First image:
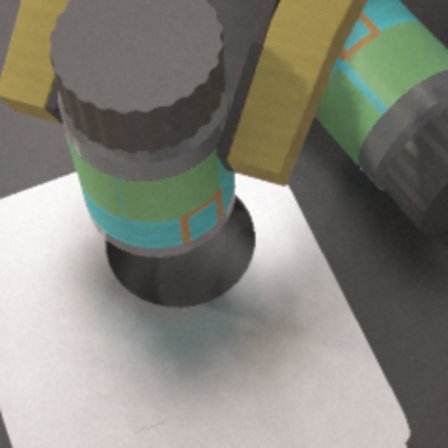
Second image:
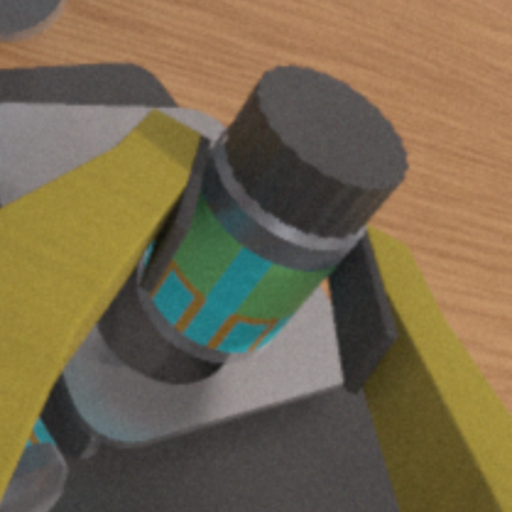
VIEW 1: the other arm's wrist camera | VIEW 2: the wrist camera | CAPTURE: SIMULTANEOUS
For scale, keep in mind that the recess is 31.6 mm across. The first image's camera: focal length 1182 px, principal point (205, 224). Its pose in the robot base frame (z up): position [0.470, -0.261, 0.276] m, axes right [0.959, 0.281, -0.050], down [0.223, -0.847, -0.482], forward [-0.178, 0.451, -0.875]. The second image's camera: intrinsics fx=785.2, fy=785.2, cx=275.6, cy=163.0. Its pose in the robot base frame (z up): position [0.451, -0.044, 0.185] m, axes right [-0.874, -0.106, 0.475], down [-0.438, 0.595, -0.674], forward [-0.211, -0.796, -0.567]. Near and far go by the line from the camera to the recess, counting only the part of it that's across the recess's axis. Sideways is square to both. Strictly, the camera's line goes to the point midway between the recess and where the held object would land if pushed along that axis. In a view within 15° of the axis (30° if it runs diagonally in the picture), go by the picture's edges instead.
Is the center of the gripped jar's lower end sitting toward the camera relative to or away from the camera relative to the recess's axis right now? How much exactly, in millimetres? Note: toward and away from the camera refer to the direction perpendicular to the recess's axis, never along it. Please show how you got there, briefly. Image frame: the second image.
The second image: lower end at (204, 301), recess at (165, 316)
The first image: lower end at (161, 195), recess at (180, 238)
Let g be the gap along the axis, d the offset away from the second image's camera, and s the offset to the right in the second image
s ≈ 4.6 mm
In the second image it looks 6.7 mm out along the axis: 0.67 g + 0.74 d - 0.02 s = 6.7
In the first image it looks 9.3 mm out along the axis: 0.48 g - 0.67 d + 0.57 s = 9.3
Solving: g = 11.8 mm, d = -1.5 mm
So: Toward, 1.5 mm

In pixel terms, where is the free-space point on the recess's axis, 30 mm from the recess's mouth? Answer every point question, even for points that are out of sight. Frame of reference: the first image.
(169, 163)

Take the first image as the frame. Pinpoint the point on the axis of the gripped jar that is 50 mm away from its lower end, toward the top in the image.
(136, 42)

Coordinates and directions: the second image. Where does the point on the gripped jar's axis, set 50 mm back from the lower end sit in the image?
(333, 126)

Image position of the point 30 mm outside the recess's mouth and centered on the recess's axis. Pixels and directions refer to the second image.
(228, 226)

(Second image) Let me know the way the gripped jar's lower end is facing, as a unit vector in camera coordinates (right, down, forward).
[-0.47, 0.67, 0.57]

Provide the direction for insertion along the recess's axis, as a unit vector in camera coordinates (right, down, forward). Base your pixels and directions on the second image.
[-0.47, 0.67, 0.57]

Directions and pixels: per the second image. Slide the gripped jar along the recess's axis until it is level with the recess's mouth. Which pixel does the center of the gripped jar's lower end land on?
(180, 334)

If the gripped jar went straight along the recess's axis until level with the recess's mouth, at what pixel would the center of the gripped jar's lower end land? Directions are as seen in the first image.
(165, 223)

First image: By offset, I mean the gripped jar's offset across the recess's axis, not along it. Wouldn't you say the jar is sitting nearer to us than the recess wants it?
No
